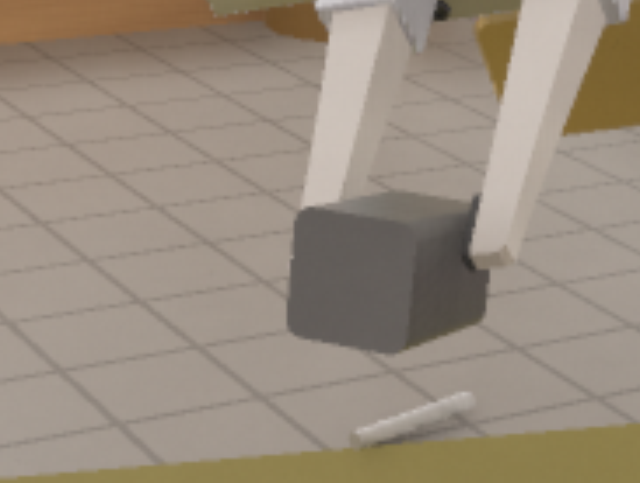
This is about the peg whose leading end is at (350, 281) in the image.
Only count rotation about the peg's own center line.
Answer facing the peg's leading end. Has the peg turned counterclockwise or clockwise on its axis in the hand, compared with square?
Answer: clockwise
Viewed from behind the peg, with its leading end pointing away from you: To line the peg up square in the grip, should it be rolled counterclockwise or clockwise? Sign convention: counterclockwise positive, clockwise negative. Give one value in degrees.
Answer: -15
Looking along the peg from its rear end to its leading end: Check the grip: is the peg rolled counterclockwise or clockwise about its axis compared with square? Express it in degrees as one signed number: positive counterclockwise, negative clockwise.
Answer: +15
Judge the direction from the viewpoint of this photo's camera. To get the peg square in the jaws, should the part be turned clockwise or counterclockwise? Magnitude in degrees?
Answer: counterclockwise, 15°
